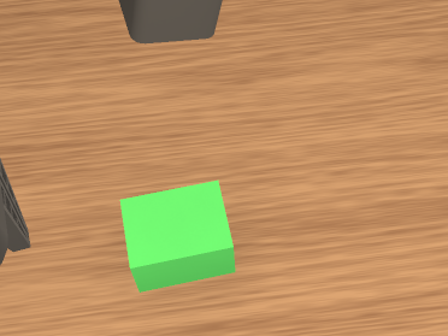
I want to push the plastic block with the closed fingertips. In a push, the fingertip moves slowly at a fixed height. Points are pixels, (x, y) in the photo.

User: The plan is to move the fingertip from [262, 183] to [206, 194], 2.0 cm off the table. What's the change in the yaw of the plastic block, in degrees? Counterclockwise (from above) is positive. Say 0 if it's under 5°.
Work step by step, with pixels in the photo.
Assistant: In the photo, it goes mostly left.
The center of mass is at [178, 236]. Projected to the push's height, it's at [177, 229].
The push's line passes above the center of mass.
Pushing left, above the center of mass, turns it counterclockwise.
Answer: 11
